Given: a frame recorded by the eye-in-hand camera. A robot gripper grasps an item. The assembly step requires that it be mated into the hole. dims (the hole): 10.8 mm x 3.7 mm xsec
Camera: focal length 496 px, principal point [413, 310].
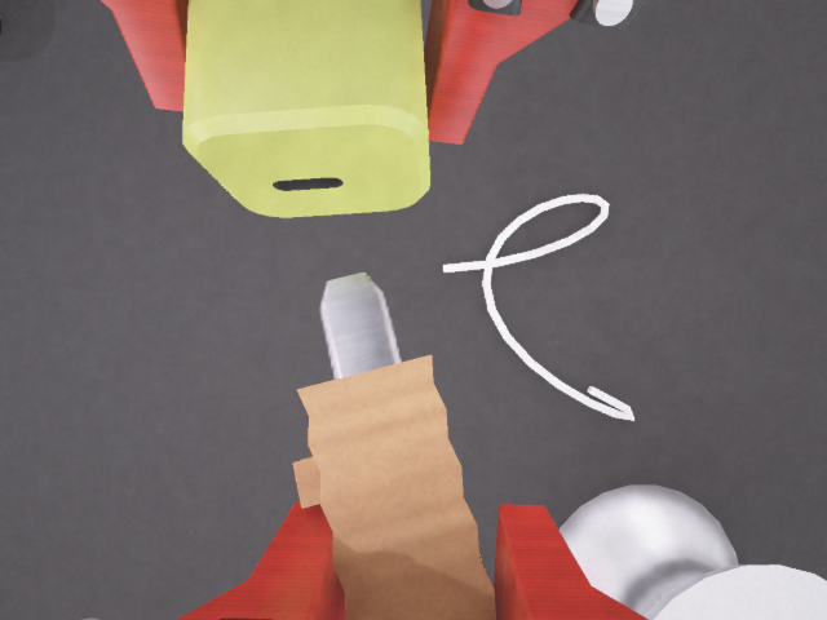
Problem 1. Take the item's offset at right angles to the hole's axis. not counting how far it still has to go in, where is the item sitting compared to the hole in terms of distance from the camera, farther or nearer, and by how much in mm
farther, 3.0 mm
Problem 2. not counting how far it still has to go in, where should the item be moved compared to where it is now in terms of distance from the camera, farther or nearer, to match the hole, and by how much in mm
nearer, 3.0 mm
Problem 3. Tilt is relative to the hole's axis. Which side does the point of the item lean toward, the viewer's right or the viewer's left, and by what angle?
The viewer's left, 11°
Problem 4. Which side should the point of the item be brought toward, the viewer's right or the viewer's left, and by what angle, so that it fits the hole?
The viewer's right, 11°
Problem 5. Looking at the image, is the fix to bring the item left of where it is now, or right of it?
The fix is to bring it left.
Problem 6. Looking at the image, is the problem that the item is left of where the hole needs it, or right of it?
It's right of it.
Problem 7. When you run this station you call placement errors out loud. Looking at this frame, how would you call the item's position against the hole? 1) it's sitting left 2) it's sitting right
2
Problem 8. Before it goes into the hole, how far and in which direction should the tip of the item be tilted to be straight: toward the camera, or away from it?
3° toward the camera
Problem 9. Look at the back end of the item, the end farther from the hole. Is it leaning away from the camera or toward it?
Toward it
